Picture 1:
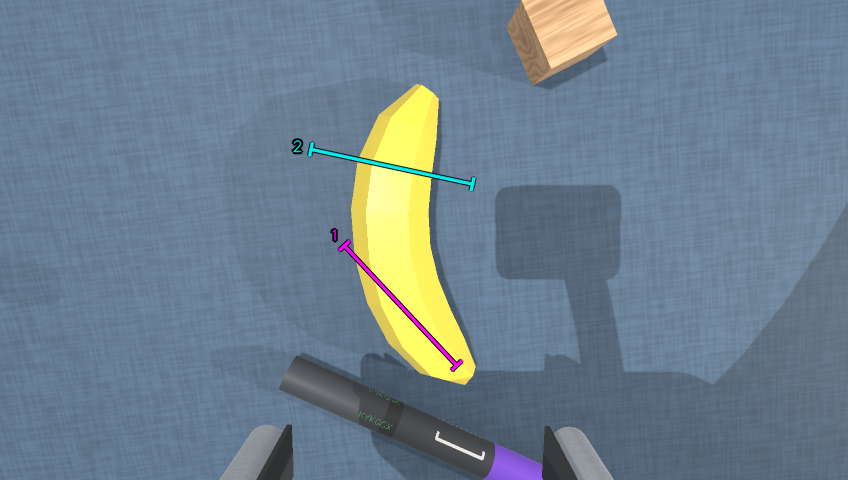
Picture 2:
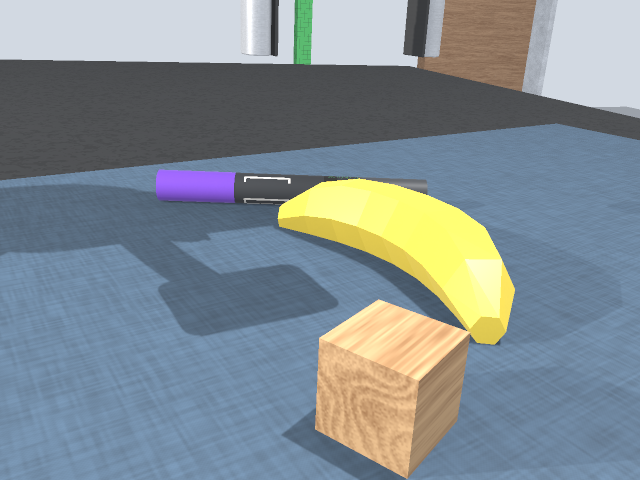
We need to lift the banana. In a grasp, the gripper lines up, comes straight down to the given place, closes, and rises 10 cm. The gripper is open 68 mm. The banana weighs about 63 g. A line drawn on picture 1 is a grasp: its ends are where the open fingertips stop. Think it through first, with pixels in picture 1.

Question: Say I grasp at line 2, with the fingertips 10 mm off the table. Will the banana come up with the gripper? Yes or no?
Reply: Open fingertips: [310, 149] and [472, 184]
Way in: clear.
The fingers overlap it by 17 mm from their tips.
Width at the pads: 30 mm
Once gripped, the pads press on it about 5° from head-on.
Weight: about 63 g
Center of mass: [405, 249], 34 mm horizontally from the middle of where it's gripped
The pads can hold that.
Answer: Yes
